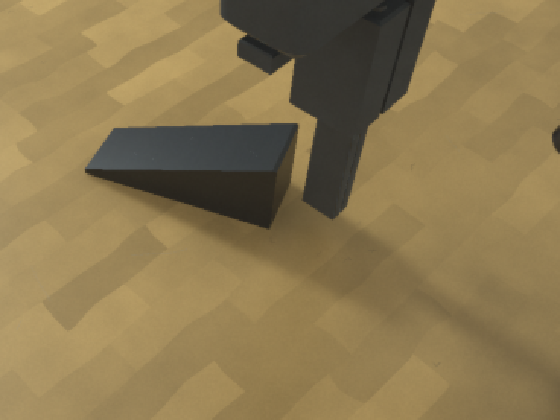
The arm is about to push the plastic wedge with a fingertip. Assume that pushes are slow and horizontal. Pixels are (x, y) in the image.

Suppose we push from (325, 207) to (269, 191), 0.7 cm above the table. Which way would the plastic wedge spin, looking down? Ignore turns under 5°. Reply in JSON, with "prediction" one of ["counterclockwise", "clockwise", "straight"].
{"prediction": "straight"}
